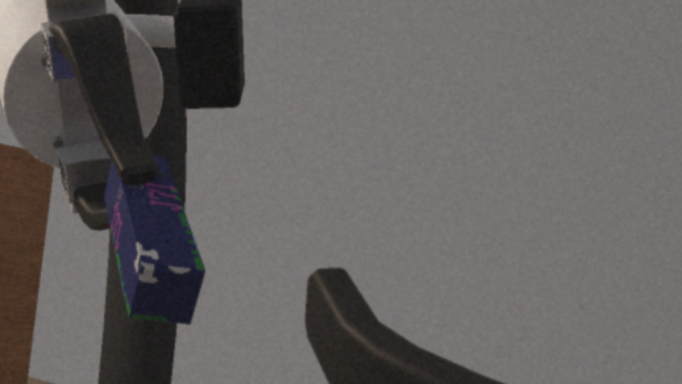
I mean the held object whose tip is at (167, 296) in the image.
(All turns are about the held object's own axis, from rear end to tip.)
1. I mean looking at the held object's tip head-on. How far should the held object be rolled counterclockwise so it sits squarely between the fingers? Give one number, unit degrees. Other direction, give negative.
16
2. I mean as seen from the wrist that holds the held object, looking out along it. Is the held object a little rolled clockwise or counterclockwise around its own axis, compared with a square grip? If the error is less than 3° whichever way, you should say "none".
Counterclockwise
